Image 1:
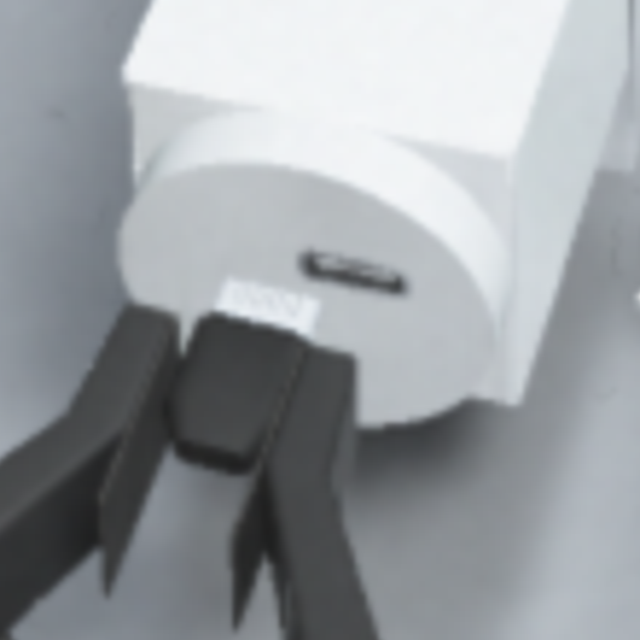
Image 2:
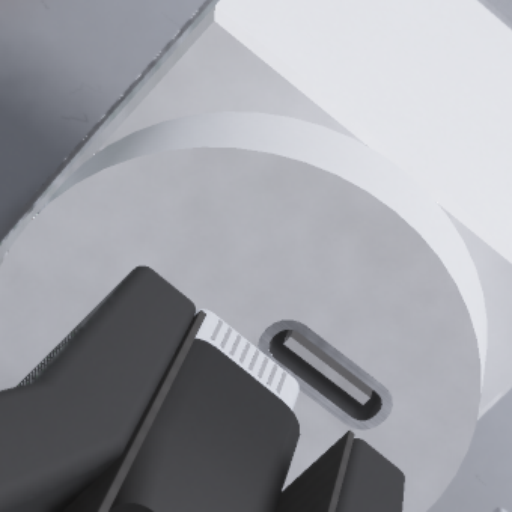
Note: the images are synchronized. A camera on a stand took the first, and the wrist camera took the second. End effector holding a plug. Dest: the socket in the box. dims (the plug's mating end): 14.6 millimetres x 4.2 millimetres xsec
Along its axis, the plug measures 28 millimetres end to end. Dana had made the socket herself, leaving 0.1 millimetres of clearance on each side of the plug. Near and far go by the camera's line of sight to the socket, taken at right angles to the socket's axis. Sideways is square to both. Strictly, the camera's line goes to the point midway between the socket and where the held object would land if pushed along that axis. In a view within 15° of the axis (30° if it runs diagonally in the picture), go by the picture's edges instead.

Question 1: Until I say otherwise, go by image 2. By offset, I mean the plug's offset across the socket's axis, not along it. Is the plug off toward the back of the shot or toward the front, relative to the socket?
Toward the front
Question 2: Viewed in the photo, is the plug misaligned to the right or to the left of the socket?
Left
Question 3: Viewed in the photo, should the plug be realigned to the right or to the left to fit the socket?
Right
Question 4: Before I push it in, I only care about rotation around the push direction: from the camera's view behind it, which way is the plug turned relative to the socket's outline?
Clockwise
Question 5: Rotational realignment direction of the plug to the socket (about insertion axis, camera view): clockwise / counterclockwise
counterclockwise
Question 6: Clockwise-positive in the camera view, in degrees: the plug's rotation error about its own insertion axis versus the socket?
2°
